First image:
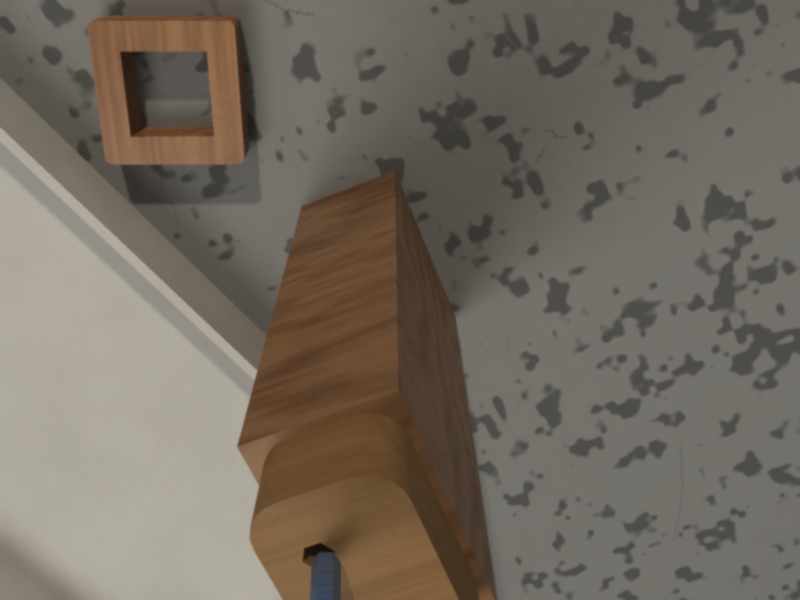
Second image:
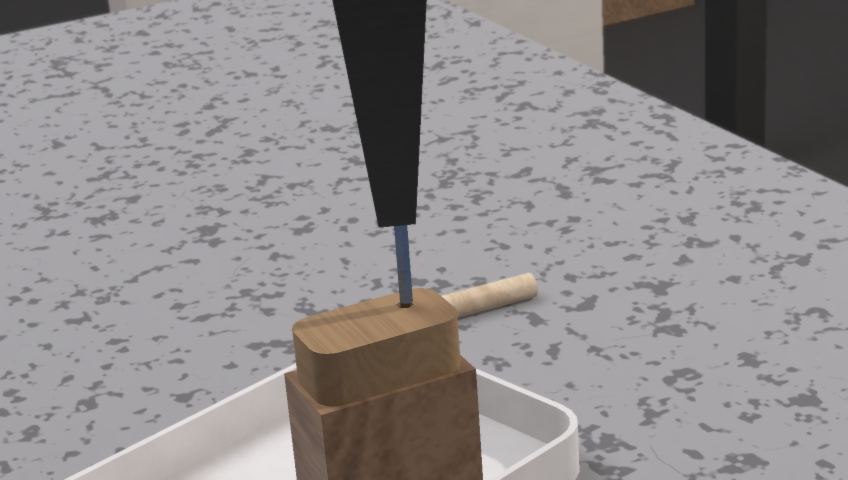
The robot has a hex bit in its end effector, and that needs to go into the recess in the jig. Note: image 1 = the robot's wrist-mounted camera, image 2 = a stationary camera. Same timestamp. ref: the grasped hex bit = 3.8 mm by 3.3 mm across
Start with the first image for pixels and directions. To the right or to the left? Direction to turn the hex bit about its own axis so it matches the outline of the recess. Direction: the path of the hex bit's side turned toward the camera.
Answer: left
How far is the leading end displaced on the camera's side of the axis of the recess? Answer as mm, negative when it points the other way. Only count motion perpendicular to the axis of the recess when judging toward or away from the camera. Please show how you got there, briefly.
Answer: The first image: leading end at (326, 561), recess at (318, 556)
The second image: leading end at (406, 301), recess at (404, 304)
Let g be the gap along the axis, d the offset away from the first image's camera, and s the offset to the right in the first image
s ≈ 1.1 mm
In the first image it looks 0.5 mm out along the axis: 0.65 g + 0.76 d = 0.5
In the second image it looks 0.8 mm out along the axis: 0.89 g + 0.04 d - 0.45 s = 0.8
Solving: g = 1.5 mm, d = -0.6 mm
Answer: 0.6
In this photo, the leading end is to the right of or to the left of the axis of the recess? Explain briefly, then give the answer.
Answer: Leading end at (326, 561), recess at (318, 556)
Gap along the axis ≈ 1.5 mm
Pushed straight in, it lands at (327, 553)
Its miss has a component of 8.1 px to the right
Scale that way ≈ 7.61 px/mm
Offset = 8.1 / 7.61 = 1.1 mm
Answer: right
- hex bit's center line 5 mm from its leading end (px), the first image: (325, 588)
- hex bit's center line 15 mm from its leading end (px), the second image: (402, 248)
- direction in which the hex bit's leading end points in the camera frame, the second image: [0.06, 0.89, 0.46]
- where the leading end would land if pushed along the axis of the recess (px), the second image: (406, 306)
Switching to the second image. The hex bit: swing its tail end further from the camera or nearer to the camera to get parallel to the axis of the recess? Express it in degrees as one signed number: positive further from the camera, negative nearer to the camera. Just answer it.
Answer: 3
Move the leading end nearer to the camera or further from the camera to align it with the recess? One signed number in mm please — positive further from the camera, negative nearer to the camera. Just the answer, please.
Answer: 1.1
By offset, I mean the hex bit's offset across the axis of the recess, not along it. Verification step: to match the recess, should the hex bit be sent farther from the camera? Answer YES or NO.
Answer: YES
